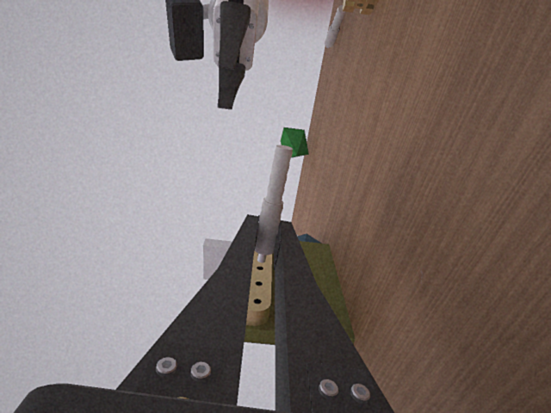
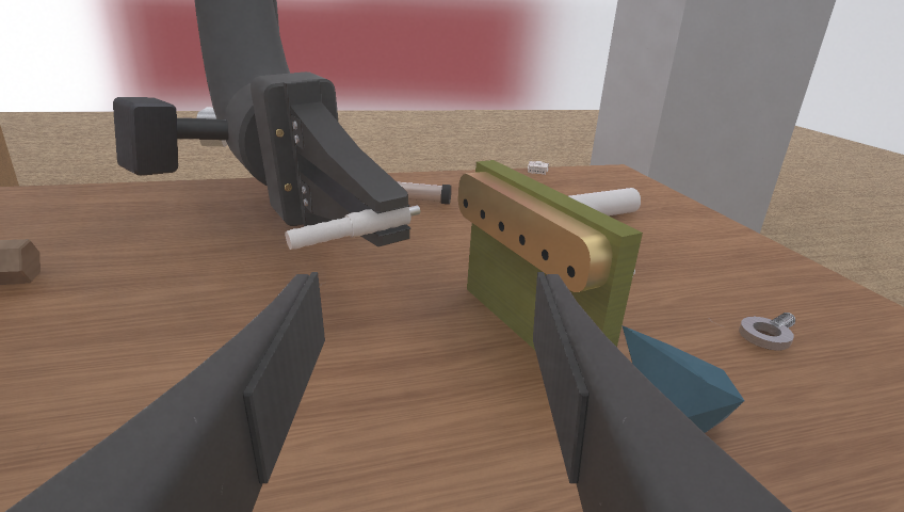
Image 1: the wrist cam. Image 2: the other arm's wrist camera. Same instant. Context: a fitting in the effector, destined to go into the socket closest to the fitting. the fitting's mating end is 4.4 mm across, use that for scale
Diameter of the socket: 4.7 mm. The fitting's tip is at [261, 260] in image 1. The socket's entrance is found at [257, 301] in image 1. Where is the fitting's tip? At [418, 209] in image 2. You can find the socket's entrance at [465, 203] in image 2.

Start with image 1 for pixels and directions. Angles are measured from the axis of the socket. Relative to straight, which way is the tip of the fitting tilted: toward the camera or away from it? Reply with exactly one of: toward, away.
toward
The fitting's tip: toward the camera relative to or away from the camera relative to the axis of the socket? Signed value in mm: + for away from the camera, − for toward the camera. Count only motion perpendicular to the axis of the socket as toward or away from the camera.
1.2
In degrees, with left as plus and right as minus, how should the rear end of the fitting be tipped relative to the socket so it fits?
+3.7°
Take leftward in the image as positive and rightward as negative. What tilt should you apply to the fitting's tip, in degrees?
-3.7°
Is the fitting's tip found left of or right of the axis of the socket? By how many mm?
Left, 0.7 mm
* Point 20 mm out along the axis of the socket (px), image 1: [261, 272]
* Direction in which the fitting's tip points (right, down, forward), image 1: [-0.19, 0.91, 0.36]
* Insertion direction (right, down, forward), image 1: [-0.12, 0.90, 0.41]
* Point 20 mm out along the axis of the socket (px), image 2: [430, 208]
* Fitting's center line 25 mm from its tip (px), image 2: [370, 221]
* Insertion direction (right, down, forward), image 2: [0.87, -0.17, 0.45]
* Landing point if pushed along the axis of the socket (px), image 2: [466, 202]
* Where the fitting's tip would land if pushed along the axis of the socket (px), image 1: [256, 299]
